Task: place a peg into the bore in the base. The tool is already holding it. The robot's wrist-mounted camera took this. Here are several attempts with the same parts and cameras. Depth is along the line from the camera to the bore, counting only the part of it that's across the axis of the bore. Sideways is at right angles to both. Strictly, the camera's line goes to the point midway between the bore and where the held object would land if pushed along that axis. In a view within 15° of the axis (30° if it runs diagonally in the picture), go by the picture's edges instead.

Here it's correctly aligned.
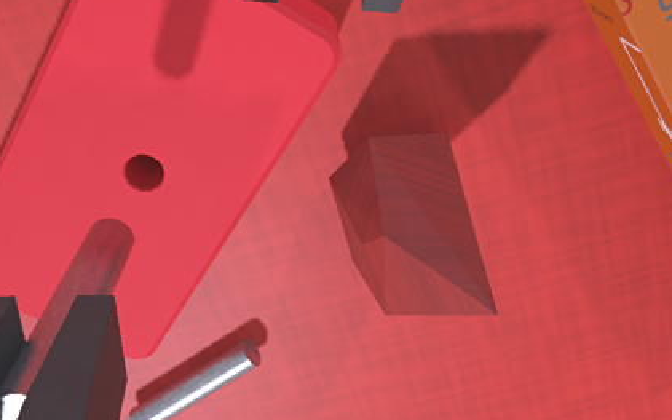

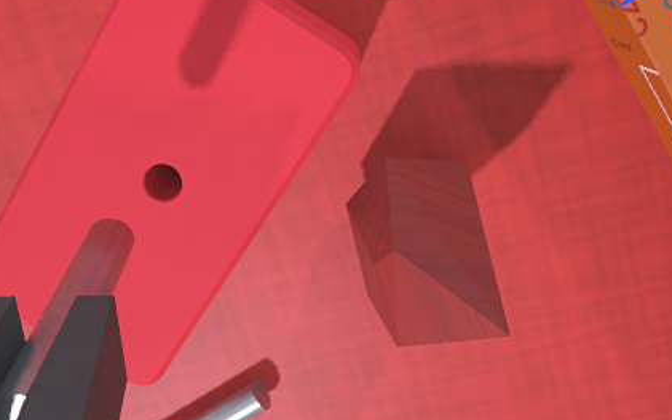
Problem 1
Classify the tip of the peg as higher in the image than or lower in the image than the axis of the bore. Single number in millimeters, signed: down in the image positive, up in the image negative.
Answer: +1.3

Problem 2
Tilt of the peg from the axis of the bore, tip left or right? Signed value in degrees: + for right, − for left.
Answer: -5
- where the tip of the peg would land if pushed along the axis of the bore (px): (158, 188)

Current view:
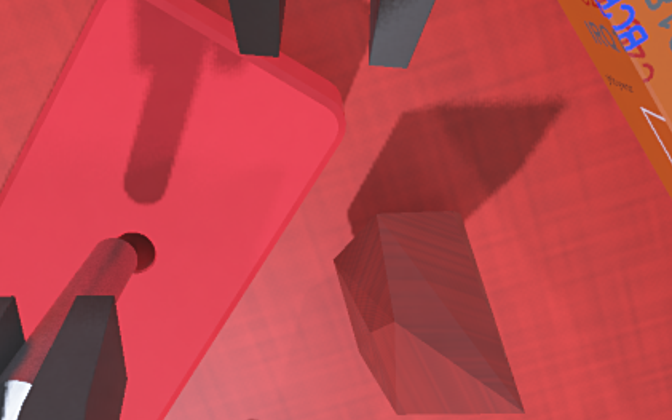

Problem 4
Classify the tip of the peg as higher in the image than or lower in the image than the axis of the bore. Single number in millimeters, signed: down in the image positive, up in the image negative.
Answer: -3.9

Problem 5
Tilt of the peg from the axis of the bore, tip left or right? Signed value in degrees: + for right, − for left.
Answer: 0
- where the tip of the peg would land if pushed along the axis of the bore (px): (130, 234)

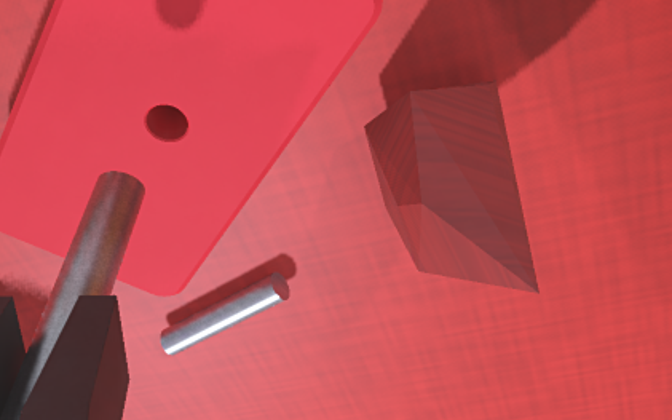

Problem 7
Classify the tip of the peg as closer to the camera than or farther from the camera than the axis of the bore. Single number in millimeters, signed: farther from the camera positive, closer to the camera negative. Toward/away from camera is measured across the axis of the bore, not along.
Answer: -1.5
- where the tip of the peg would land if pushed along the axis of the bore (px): (154, 112)

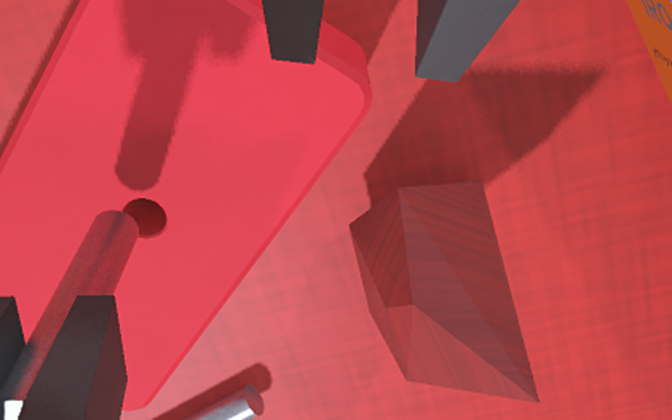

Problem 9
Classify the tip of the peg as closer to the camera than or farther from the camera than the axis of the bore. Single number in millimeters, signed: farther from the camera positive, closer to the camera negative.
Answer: -1.1
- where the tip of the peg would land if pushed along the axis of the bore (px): (127, 205)

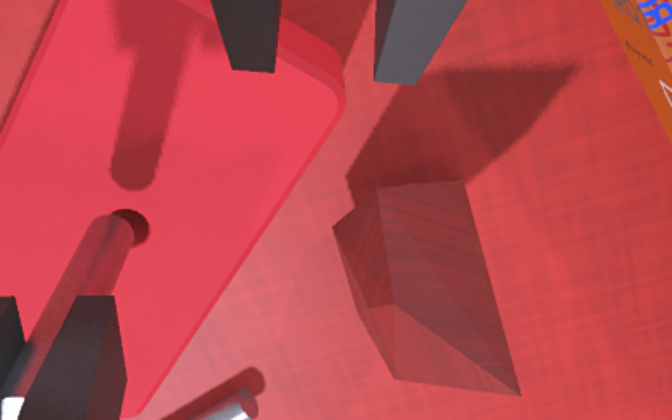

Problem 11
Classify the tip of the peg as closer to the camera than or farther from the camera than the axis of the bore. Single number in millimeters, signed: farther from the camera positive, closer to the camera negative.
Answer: -3.6

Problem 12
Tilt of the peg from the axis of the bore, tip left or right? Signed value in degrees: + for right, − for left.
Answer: 0
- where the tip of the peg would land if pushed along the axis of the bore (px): (122, 209)

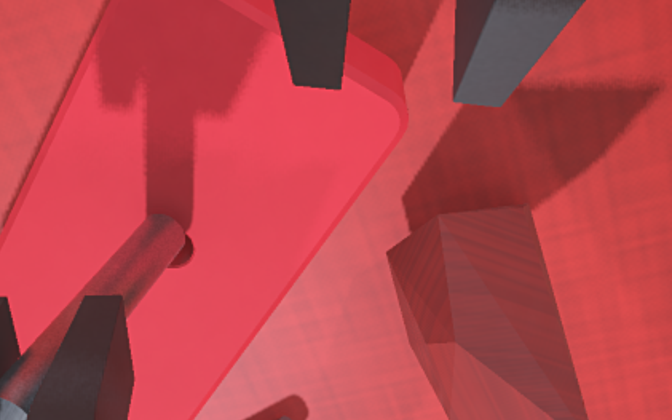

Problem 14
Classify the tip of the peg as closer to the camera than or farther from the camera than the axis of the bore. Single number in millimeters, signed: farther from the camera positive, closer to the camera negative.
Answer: -3.7

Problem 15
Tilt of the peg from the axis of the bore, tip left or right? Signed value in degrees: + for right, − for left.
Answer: +10
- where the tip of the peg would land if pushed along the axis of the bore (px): (166, 227)

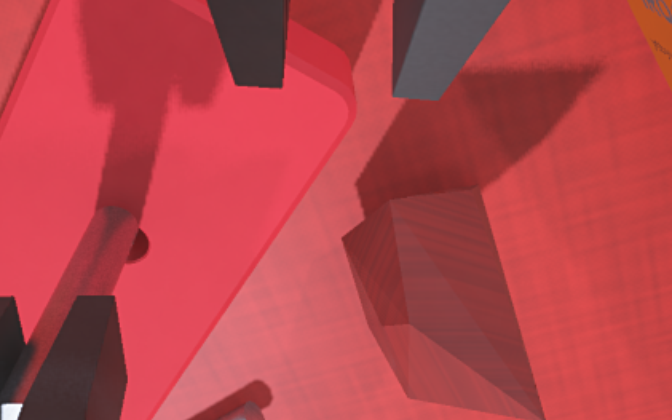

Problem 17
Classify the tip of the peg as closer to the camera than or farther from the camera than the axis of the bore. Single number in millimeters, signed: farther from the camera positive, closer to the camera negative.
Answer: -3.8

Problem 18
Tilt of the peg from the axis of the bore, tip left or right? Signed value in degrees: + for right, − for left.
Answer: 0
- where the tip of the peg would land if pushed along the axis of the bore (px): (116, 222)
